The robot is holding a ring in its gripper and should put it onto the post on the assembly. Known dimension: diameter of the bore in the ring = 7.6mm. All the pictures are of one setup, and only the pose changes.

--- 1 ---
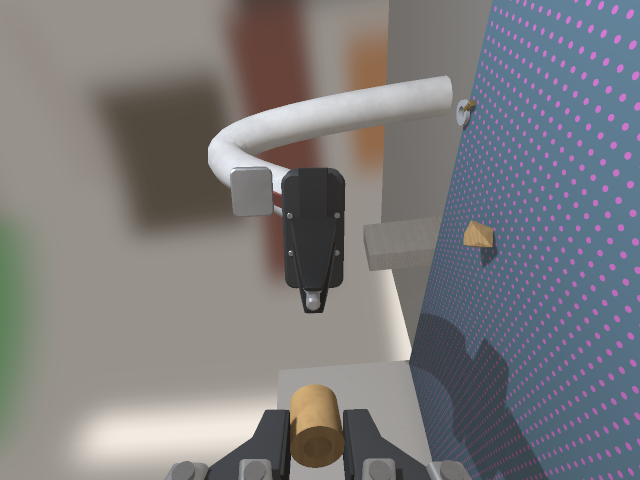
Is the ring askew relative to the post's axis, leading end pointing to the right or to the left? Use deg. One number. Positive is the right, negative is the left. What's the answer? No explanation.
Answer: -4.5
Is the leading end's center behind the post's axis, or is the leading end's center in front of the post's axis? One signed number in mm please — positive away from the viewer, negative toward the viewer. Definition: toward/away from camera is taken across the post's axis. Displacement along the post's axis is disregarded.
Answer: 0
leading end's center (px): [313, 402]
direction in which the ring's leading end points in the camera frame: [-0.07, -0.30, 0.95]

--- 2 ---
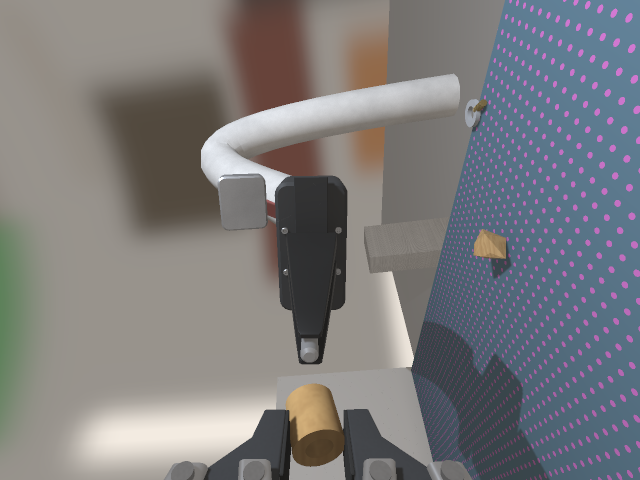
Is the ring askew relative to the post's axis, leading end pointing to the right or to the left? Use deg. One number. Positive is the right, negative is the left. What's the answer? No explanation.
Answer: -11.7
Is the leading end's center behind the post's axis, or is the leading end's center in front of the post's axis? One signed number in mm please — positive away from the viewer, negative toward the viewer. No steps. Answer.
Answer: -5
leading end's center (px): [309, 400]
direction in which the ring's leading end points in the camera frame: [-0.20, -0.39, 0.90]

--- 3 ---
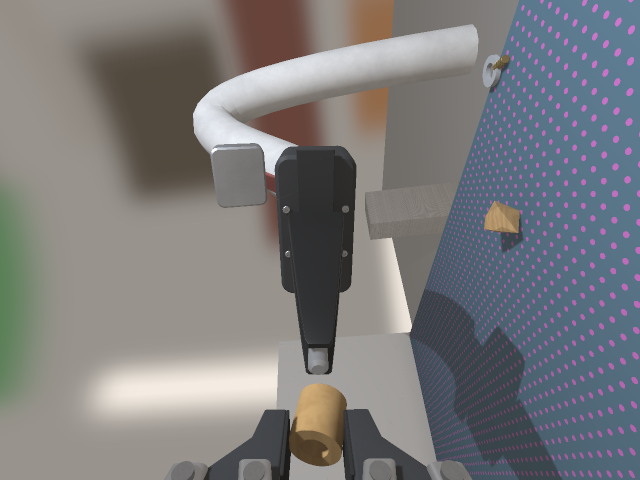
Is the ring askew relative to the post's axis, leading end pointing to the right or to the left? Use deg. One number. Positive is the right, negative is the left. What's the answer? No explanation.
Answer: 10.9
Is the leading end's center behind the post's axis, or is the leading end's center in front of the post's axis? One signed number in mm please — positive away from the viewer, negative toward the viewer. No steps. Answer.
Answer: 0
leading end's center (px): [323, 400]
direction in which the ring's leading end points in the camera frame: [0.19, -0.41, 0.89]

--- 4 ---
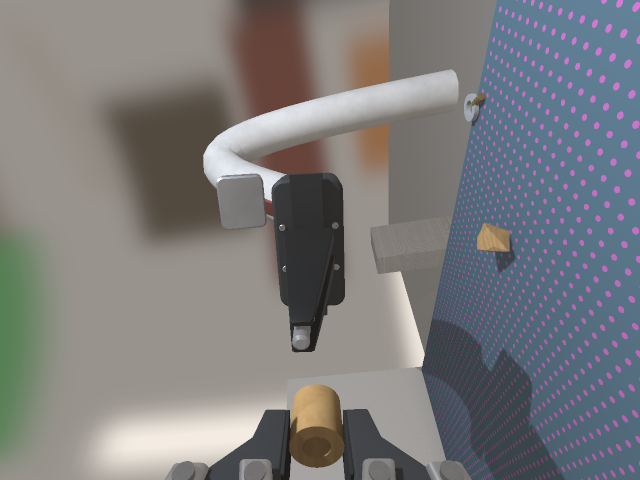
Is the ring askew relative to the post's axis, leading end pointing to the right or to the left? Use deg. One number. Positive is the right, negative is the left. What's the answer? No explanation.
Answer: -0.9
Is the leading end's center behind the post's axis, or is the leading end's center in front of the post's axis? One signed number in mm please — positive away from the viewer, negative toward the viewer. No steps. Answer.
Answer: -1
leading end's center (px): [316, 402]
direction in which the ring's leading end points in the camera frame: [0.00, -0.30, 0.95]

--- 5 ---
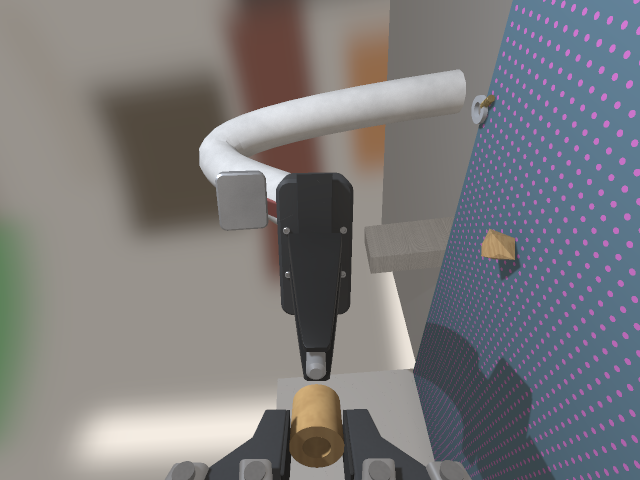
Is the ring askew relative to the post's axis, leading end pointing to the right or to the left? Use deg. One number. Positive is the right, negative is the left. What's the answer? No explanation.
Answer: 0.0
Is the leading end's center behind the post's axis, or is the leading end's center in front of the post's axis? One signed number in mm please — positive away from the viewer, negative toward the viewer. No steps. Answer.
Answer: 0
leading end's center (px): [316, 402]
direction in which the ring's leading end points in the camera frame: [0.00, -0.30, 0.95]

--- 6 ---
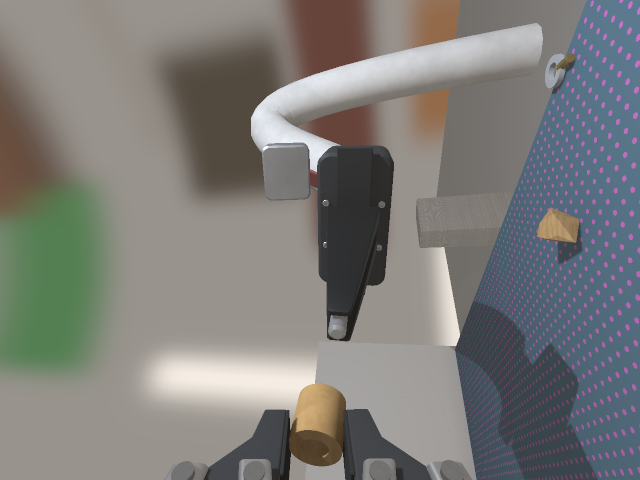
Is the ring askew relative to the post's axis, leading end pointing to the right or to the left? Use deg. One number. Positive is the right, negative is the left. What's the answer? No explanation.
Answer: 0.0
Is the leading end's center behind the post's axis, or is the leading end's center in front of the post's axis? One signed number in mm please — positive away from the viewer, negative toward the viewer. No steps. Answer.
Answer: 1
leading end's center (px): [322, 400]
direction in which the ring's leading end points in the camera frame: [0.17, -0.40, 0.90]

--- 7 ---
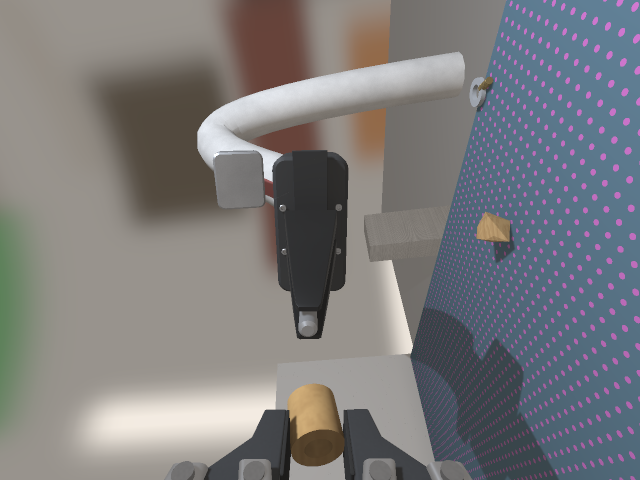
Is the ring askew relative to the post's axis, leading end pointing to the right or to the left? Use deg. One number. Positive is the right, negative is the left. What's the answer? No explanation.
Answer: -8.4
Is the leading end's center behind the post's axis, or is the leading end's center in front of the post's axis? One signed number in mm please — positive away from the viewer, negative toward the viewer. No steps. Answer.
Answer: 9
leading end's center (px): [310, 400]
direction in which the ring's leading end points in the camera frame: [-0.14, -0.38, 0.91]

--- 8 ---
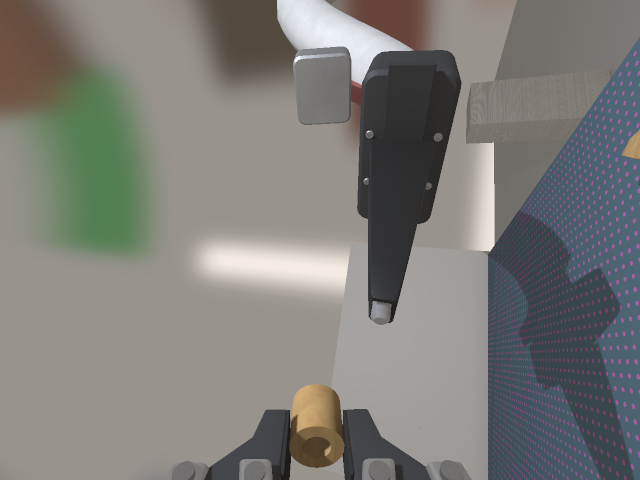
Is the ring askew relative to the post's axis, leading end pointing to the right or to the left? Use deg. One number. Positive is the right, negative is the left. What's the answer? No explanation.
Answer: -13.1
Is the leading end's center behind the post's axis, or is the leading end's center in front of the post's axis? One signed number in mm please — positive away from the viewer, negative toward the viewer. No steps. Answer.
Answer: 1
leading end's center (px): [316, 402]
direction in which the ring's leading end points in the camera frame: [0.00, -0.30, 0.95]
